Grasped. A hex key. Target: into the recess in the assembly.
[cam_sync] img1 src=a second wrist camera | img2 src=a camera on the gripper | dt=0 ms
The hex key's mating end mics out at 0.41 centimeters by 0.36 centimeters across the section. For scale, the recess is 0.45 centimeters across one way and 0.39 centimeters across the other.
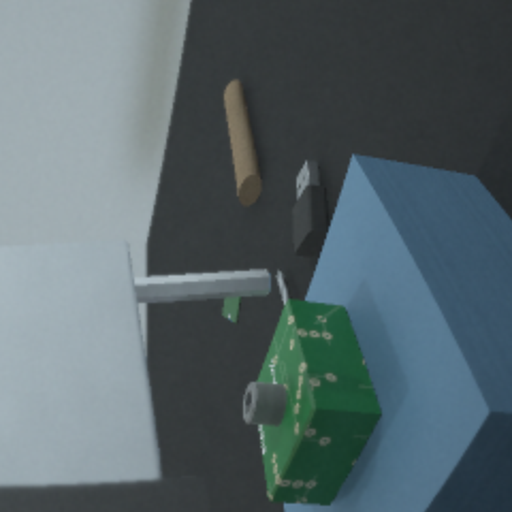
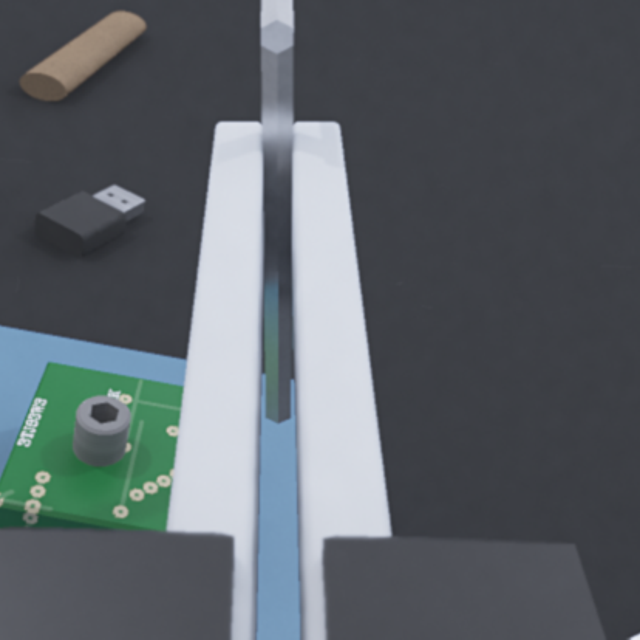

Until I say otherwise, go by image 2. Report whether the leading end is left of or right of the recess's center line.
Right
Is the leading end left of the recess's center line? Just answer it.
No
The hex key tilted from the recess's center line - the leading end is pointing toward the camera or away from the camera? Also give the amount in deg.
Away, 5 deg
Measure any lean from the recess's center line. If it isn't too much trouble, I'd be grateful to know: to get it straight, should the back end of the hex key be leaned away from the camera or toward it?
Away
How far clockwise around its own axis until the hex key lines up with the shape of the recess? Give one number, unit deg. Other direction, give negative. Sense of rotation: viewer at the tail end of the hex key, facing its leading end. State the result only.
2
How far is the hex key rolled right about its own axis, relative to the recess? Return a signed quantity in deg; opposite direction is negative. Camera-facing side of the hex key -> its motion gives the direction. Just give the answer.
2
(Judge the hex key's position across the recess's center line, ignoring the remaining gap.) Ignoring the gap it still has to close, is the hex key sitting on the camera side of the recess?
No
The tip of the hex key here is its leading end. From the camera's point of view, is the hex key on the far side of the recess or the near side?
The far side
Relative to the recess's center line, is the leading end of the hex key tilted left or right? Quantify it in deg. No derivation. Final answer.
Right, 10 deg
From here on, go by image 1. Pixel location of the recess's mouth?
(248, 402)
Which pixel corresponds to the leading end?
(268, 281)
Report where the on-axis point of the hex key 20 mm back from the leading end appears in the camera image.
(146, 290)
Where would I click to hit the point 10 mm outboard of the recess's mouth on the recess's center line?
(194, 396)
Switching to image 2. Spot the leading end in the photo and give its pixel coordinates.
(278, 414)
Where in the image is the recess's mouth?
(104, 412)
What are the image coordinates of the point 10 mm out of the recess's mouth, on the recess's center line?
(112, 354)
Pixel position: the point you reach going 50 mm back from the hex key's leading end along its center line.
(277, 95)
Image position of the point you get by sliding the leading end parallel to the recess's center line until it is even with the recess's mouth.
(274, 429)
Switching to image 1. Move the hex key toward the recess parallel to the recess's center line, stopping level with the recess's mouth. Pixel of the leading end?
(285, 284)
